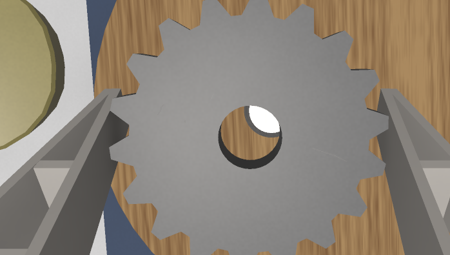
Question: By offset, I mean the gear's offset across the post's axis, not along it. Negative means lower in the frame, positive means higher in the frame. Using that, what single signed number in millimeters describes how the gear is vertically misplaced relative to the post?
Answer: -4.3 mm

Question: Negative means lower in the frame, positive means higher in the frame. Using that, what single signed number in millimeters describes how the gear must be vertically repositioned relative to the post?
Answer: +4.3 mm

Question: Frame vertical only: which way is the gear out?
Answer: Toward the bottom

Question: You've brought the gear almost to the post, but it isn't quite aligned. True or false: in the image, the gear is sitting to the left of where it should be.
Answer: True

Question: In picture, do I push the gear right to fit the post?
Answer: Yes
